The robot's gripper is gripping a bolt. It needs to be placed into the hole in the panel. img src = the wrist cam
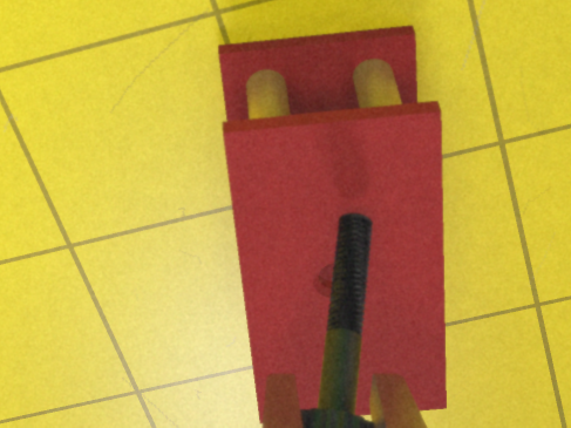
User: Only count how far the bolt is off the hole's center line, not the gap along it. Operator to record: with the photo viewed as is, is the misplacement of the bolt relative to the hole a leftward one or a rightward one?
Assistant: Rightward
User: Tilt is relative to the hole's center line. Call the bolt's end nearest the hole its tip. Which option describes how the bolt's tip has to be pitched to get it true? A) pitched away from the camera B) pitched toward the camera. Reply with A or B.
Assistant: A
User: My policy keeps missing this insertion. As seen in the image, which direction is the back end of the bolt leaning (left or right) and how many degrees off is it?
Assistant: Left, 15 degrees
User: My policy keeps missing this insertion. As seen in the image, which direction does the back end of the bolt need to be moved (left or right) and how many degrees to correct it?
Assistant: Right, 15 degrees
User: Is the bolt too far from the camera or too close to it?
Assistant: Too close to the camera, by 11.3 mm.
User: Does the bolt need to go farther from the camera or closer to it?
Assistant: Farther from the camera, by 11.3 mm.
